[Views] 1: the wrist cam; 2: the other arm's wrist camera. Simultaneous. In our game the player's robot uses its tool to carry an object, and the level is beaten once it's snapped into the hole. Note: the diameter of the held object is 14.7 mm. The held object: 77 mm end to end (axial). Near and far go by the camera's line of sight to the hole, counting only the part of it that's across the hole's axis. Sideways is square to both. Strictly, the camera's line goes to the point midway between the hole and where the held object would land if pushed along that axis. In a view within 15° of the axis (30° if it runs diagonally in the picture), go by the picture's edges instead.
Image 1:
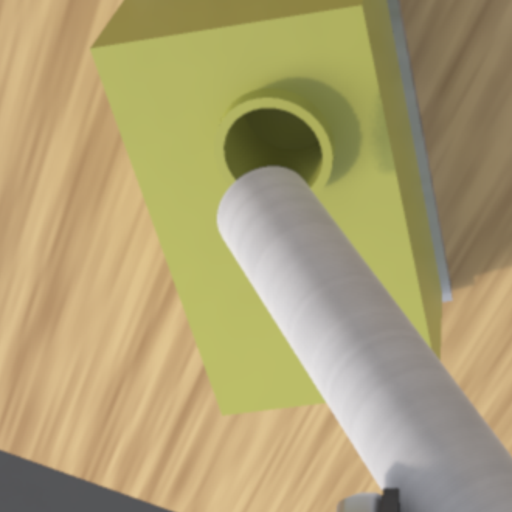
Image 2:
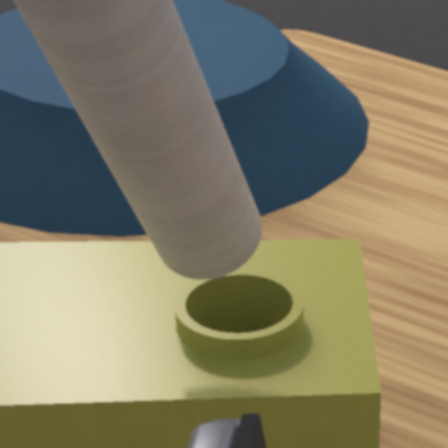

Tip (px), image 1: [265, 211]
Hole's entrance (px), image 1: [273, 155]
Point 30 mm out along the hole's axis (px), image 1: [244, 253]
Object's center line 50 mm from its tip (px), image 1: [415, 429]
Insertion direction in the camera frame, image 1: [0.01, -0.64, 0.77]
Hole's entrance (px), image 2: [239, 302]
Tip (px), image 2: [209, 233]
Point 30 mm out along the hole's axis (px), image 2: [229, 108]
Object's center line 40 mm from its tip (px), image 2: [114, 37]
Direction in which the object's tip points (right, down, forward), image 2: [0.04, 0.43, 0.90]
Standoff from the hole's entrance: 11.1 mm
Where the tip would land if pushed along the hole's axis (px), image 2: [213, 300]
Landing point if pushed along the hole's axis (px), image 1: [274, 177]
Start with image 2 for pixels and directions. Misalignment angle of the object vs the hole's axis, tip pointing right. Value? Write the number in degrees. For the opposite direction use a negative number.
12
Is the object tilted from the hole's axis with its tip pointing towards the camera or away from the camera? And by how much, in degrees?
Away, 26°
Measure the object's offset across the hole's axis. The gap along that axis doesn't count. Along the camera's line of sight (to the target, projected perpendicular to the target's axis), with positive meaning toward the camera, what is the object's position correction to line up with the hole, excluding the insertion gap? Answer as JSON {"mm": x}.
{"mm": 0.9}
